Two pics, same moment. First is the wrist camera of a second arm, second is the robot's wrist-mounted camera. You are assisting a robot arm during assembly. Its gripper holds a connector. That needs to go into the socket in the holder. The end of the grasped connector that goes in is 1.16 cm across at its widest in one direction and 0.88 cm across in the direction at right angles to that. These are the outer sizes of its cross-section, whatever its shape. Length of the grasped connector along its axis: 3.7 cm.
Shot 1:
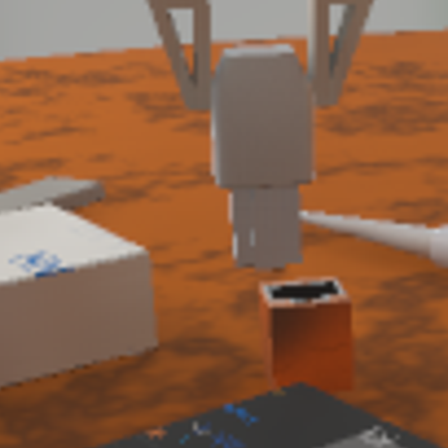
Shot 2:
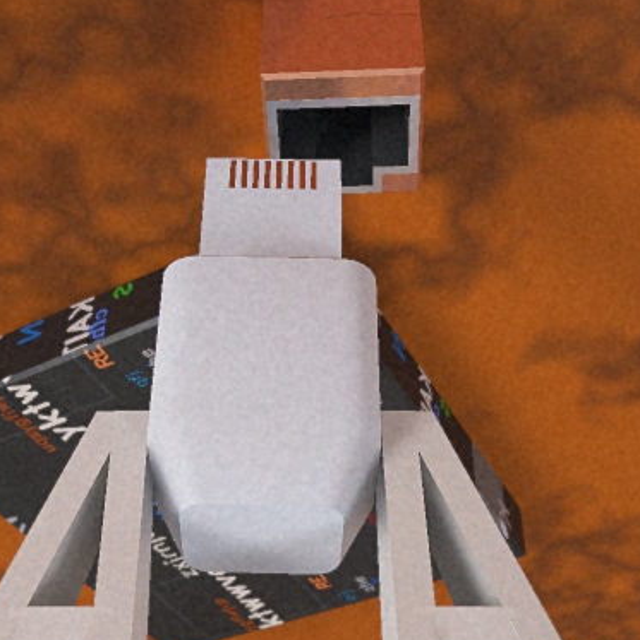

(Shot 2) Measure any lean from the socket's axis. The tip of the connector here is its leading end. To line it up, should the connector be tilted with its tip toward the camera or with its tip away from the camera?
Tilt it 2.4° with its tip away from the camera.

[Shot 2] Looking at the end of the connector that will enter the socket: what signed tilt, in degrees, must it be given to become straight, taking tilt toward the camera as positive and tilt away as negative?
-2.4°

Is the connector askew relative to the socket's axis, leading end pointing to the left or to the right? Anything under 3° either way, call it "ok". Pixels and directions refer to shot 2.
ok

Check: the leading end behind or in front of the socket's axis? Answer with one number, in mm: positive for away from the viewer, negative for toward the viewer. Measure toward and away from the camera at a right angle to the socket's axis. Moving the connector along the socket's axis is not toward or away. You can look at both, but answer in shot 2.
0

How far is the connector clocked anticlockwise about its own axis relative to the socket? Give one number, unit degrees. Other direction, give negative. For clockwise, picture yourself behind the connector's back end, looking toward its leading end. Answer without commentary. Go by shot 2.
-3.8

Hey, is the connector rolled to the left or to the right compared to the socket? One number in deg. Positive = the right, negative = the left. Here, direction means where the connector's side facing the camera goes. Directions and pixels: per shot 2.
3.8
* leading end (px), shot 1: [267, 260]
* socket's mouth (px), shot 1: [303, 290]
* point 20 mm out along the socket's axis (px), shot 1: [299, 181]
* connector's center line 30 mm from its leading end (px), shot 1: [260, 92]
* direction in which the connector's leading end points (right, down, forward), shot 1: [0.01, 0.92, 0.39]
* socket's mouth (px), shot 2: [343, 137]
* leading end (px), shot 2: [273, 186]
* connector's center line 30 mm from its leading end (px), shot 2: [264, 458]
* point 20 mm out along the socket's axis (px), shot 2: [346, 290]
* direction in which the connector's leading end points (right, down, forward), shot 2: [0.03, -0.81, 0.59]
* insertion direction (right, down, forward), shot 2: [0.03, -0.78, 0.62]
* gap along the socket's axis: 6 mm
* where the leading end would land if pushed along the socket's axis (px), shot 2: [275, 141]
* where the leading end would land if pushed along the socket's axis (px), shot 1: [269, 294]

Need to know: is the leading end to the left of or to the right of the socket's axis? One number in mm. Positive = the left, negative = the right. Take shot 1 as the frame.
6

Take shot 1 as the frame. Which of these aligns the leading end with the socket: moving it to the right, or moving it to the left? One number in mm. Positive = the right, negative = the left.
6
